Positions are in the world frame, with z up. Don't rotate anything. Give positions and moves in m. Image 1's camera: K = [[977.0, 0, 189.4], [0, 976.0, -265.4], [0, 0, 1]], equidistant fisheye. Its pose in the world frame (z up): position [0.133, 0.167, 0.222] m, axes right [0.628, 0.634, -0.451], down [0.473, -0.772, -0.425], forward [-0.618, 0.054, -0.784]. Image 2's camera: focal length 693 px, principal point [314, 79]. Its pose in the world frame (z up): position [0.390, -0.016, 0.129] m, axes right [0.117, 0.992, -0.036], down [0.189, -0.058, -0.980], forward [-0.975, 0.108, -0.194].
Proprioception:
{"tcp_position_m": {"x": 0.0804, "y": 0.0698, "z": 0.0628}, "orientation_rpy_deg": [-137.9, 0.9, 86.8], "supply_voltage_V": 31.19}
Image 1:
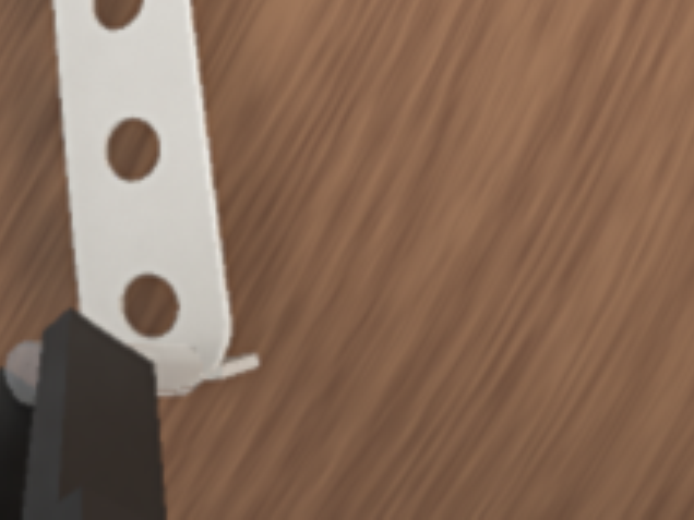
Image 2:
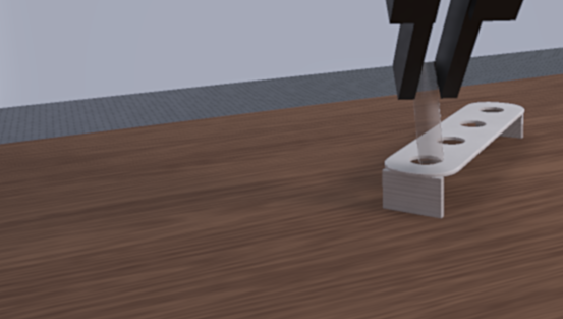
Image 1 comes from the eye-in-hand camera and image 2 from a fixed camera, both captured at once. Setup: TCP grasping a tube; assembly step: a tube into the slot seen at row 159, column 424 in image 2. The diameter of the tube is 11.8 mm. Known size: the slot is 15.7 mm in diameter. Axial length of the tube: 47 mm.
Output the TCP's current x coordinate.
0.0804 m
